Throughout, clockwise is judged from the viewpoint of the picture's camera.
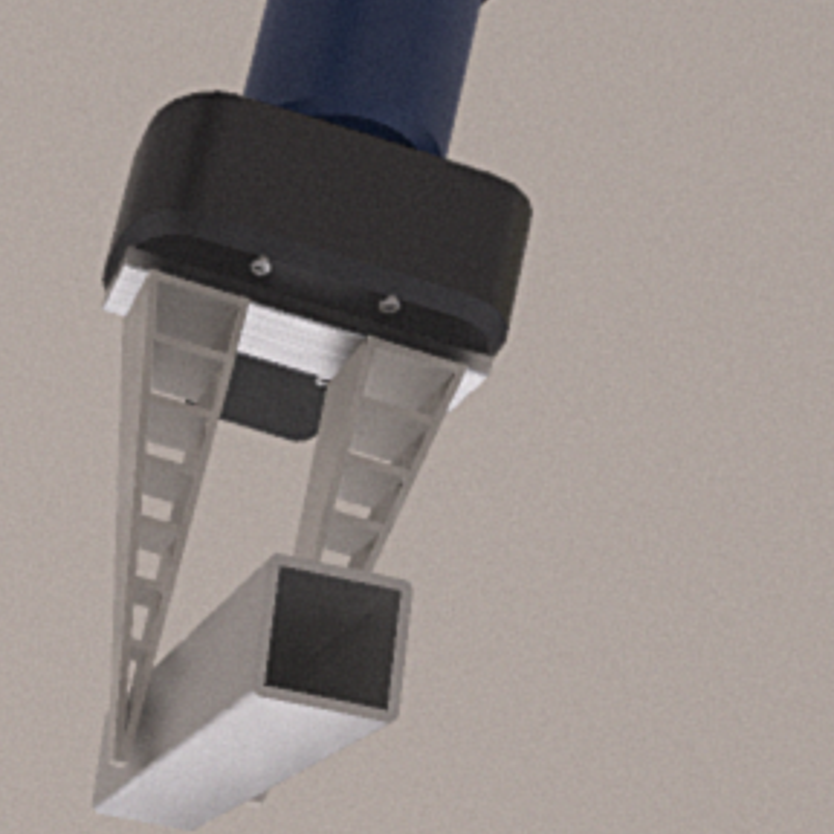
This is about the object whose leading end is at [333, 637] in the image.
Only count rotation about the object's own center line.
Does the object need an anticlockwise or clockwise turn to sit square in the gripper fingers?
Clockwise
